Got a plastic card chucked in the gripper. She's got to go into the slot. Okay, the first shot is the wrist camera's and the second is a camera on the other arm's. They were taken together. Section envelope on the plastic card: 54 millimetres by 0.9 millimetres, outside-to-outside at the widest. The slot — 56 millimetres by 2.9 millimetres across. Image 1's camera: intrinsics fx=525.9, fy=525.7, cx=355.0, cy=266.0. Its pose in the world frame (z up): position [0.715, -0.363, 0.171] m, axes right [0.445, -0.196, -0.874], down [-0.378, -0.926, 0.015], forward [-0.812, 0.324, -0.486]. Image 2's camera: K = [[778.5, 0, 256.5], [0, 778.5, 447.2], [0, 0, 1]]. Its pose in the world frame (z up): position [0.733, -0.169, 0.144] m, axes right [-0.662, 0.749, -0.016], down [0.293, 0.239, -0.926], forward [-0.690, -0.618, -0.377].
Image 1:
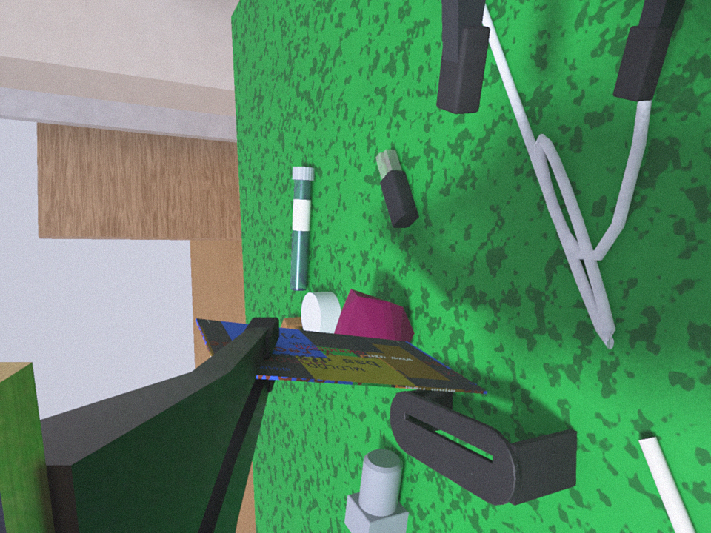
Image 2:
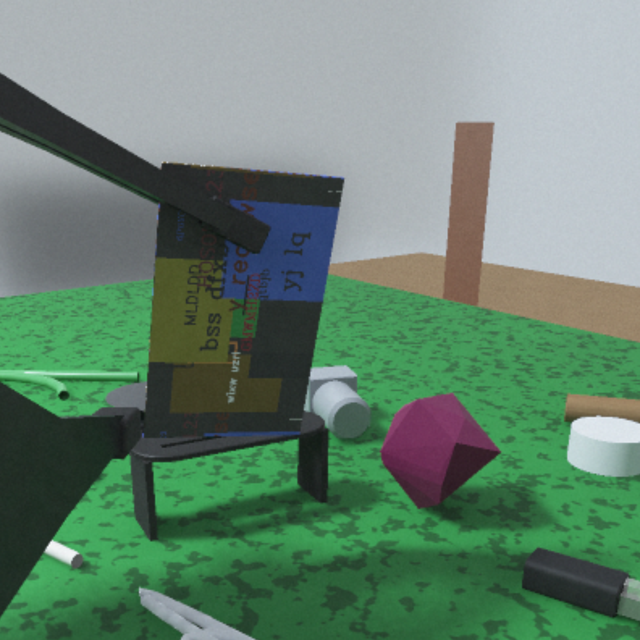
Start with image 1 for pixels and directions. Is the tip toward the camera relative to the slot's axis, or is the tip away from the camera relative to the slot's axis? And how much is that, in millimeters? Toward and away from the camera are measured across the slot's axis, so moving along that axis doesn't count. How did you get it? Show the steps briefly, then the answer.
Image 1: tip at (442, 364), slot at (443, 435)
Image 2: tip at (223, 436), slot at (230, 434)
Let g be the gap along the axis, d the offset away from image 1's camera, and s the offset downward in image 1
s ≈ -26.1 mm
In image 1 it looks -5.9 mm out along the axis: 0.81 g + 0.59 d + 0.04 s = -5.9
In image 2 it looks -2.5 mm across the axis (right is positive): 0.74 d - 0.68 s = -2.5
Solving: g = 13.9 mm, d = -27.4 mm
Final answer: 27.4 mm toward
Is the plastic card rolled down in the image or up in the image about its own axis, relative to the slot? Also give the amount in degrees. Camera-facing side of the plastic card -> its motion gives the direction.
8 degrees down
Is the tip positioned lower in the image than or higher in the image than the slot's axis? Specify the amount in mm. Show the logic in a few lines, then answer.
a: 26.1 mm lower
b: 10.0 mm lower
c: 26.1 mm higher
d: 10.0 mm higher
Tip at (442, 364), slot at (443, 435)
Gap along the axis ≈ 13.9 mm
Pushed straight in, it lands at (471, 360)
Its miss has a component of 68.6 px up in the image
Scale that way ≈ 2.63 px/mm
Offset = 68.6 / 2.63 = 26.1 mm
Final answer: c
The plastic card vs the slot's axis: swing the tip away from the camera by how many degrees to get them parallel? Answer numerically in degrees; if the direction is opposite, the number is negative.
+1
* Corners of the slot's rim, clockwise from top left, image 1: (404, 412), (492, 455), (492, 463), (404, 419)
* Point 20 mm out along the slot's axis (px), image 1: (403, 443)
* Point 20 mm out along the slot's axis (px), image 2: (229, 384)
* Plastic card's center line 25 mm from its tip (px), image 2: (232, 367)
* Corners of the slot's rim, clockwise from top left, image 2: (160, 445), (293, 421), (297, 424), (162, 447)
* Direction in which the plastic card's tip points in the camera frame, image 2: [-0.13, 0.87, 0.48]
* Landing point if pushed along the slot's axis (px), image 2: (224, 474)
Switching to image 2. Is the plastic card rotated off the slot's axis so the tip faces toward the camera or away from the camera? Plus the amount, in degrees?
7 degrees away
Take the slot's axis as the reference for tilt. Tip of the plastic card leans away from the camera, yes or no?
Yes
